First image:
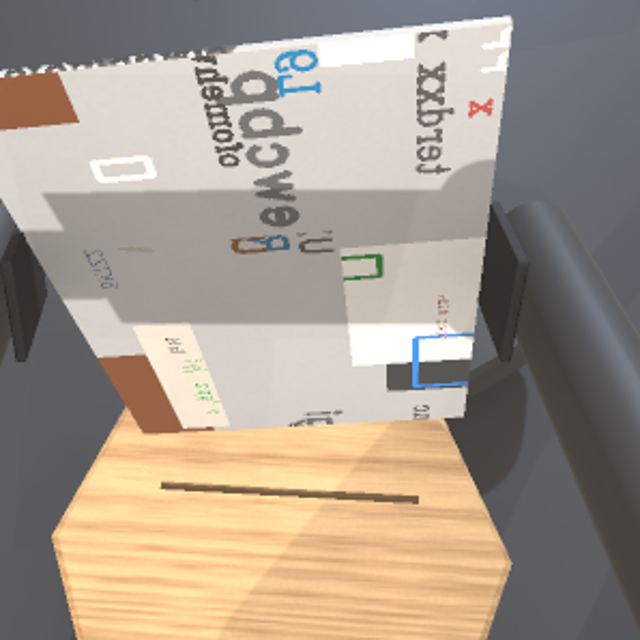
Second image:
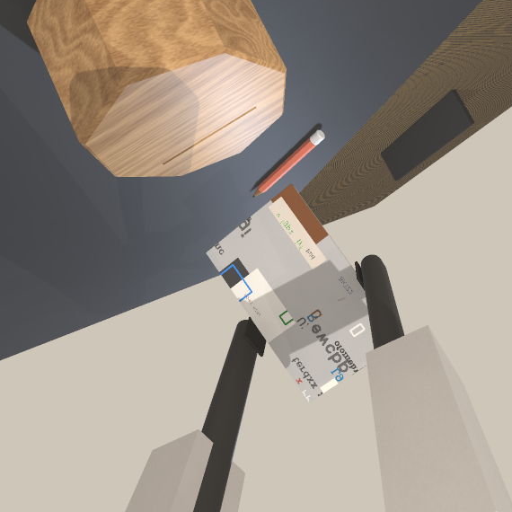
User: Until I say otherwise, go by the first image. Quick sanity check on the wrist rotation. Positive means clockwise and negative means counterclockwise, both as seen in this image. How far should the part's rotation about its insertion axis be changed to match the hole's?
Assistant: 3°

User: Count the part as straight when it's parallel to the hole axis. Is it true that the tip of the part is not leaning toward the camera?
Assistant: No

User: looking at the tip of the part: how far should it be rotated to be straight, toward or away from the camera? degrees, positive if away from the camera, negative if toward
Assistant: +2°

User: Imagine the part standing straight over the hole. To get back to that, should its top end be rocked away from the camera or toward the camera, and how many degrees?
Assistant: Toward the camera, 2 degrees.

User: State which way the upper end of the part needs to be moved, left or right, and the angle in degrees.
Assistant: Right, 9 degrees

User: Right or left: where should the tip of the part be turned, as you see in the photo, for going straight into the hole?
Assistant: left

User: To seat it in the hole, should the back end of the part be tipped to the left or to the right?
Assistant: right

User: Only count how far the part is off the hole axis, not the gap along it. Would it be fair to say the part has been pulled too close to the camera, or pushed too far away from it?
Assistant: pulled
